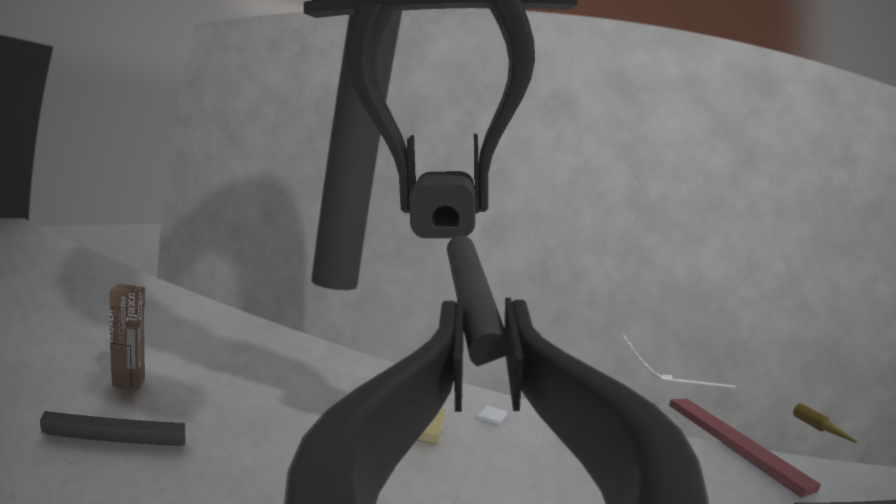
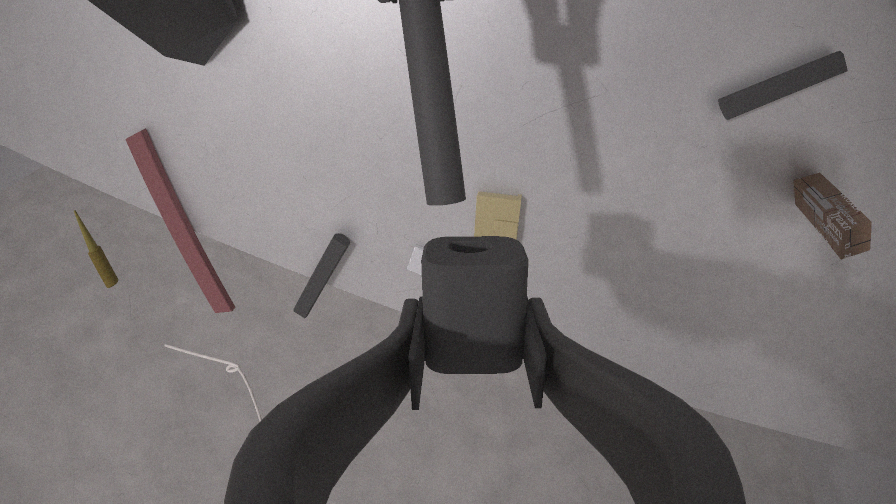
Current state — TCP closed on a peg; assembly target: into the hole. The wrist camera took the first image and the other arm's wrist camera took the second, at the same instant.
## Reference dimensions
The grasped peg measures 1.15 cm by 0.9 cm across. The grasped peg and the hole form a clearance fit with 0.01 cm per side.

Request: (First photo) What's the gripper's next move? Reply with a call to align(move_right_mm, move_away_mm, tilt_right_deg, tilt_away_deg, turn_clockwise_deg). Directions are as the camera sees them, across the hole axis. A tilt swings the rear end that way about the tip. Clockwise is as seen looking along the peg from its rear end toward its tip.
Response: align(-7.6, -9.1, -7, -3, 20)
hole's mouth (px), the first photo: [445, 219]
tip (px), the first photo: [460, 248]
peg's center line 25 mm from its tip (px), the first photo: [467, 273]
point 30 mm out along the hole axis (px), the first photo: [441, 239]
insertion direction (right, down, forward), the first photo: [0.04, -0.31, 0.95]
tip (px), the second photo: [446, 201]
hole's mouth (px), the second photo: [469, 245]
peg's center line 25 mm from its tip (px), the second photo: [434, 115]
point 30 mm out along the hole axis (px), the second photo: [469, 136]
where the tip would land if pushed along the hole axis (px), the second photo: [446, 234]
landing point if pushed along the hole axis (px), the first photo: [460, 241]
